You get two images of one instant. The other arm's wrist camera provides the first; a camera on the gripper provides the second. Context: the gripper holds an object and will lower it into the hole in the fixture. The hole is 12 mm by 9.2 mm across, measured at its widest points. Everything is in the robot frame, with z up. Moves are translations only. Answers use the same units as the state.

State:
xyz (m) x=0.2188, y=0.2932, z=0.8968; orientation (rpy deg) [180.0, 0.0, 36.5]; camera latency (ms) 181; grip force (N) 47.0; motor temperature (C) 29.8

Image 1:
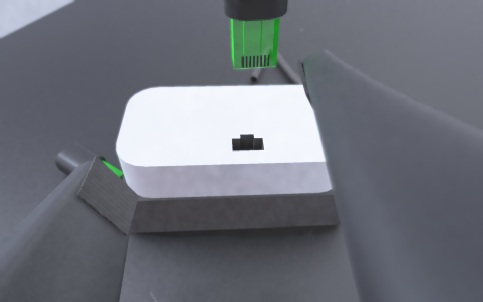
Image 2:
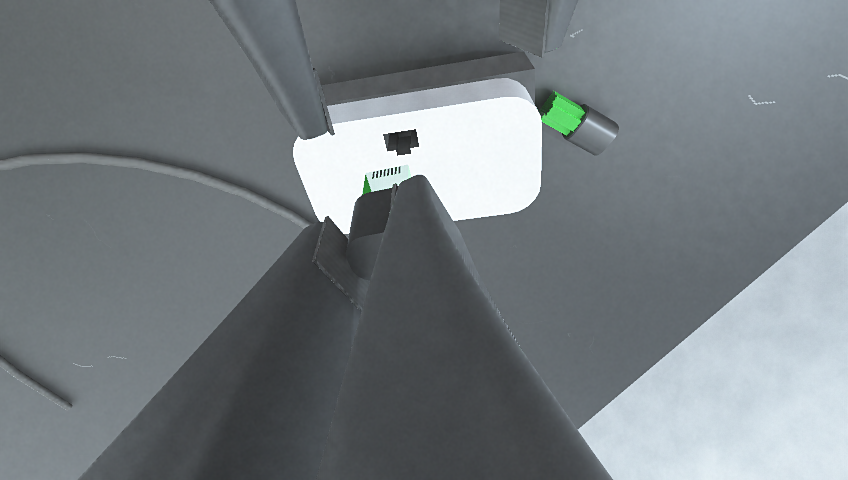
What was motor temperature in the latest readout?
29.8 C
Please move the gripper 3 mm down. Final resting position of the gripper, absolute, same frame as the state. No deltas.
x=0.2188, y=0.2932, z=0.8938
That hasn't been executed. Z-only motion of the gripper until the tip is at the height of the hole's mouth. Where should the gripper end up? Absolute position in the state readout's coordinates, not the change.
x=0.2188, y=0.2932, z=0.8561
